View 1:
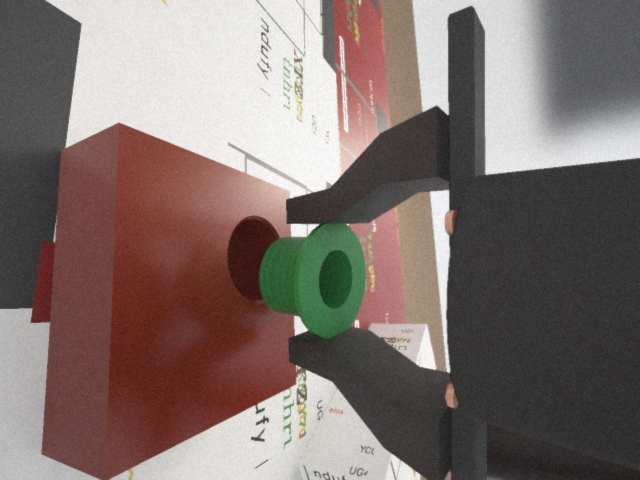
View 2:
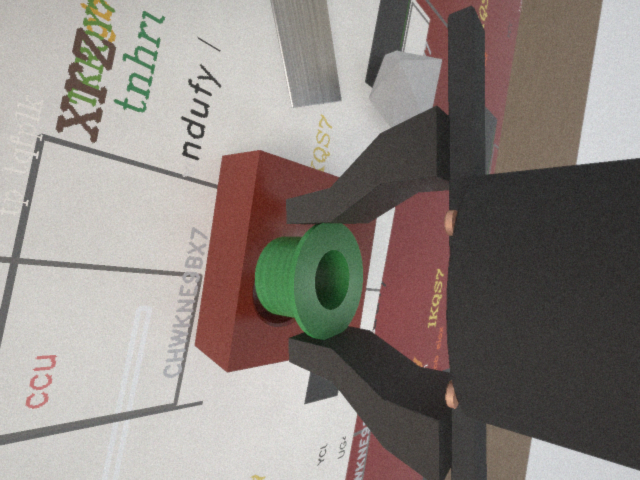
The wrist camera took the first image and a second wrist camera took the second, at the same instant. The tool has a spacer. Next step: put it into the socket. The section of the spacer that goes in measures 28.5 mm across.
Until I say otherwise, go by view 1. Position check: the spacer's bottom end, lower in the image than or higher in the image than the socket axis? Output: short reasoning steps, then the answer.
Leading end at (288, 274), socket at (259, 259)
Gap along the axis ≈ 7.0 mm
Pushed straight in, it lands at (272, 275)
Its miss has a component of 17.9 px down in the image
Scale that way ≈ 2.68 px/mm
Offset = 17.9 / 2.68 = 6.7 mm
So: Lower
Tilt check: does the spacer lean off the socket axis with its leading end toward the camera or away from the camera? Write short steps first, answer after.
If it were straight, the spacer would be seen about 55° from end-on
It's seen about 47° from end-on
Its tail end leans 55 - 47 = 8° toward the camera, so its leading end points away from the camera
So: Away
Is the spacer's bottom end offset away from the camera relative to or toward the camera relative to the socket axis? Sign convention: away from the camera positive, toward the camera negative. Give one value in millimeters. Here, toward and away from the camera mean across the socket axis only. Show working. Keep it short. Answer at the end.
View 1: leading end at (288, 274), socket at (259, 259)
View 2: leading end at (284, 275), socket at (286, 287)
Let g be the gap along the axis, d the offset away from view 1's camera, and s the offset downward in view 1
s ≈ 6.7 mm
In view 1 it looks 9.9 mm out along the axis: 0.77 g + 0.63 d - 0.02 s = 9.9
In view 2 it looks -2.4 mm out along the axis: 0.65 g - 0.72 d - 0.25 s = -2.4
Solving: g = 7.0 mm, d = 7.3 mm
So: 7.3
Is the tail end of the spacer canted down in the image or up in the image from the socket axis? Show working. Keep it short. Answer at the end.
Leading end at (288, 274)
20 mm back along its center line: (331, 278)
If it were straight, that would be at (336, 271)
The difference has a component of 6.6 px down in the image
At about 2.95 px/mm, that's 6.6 / 2.95 = 2.2 mm
Its tail end leans asin(2.2 / 20) = 6° that way, so its leading end points up in the image
So: Down
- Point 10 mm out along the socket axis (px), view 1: (281, 256)
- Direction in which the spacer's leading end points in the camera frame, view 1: [-0.79, 0.00, 0.61]
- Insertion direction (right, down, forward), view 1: [-0.87, 0.11, 0.48]
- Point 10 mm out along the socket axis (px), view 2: (303, 293)
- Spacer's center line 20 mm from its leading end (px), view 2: (328, 279)
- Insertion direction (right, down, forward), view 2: [-0.68, -0.11, 0.72]
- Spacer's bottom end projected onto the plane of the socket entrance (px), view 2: (273, 271)
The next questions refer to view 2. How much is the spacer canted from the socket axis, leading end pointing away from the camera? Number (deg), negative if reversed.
-6
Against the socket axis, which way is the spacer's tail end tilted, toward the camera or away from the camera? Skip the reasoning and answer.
Away
